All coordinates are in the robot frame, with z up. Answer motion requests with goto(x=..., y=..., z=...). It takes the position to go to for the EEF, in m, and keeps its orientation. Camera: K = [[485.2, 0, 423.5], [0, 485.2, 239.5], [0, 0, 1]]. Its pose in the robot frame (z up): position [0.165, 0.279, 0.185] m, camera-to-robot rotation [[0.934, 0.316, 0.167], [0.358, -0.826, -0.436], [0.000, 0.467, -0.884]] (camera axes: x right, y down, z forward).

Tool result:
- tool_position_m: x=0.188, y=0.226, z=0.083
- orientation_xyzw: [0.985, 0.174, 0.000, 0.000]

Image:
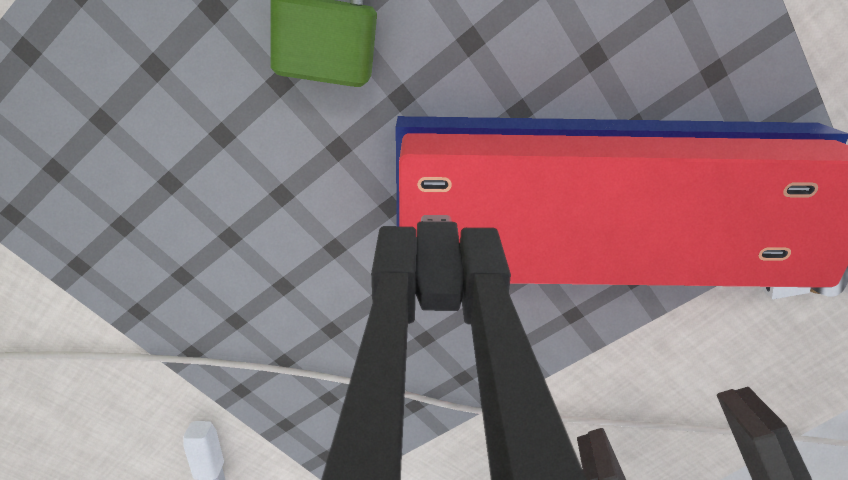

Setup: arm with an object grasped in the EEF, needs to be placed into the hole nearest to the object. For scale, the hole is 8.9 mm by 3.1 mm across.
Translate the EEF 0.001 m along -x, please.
goto(x=0.187, y=0.226, z=0.083)
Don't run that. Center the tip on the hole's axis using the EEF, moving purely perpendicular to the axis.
goto(x=0.188, y=0.226, z=0.083)
